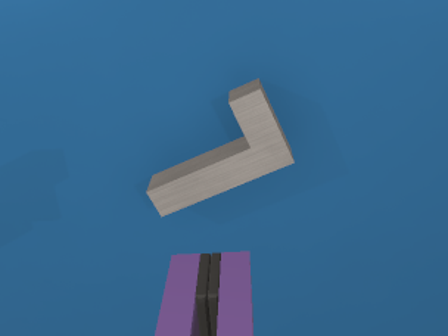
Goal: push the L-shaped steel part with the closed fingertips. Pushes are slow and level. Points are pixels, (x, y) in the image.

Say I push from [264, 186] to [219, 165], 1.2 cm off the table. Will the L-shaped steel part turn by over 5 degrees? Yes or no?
Yes
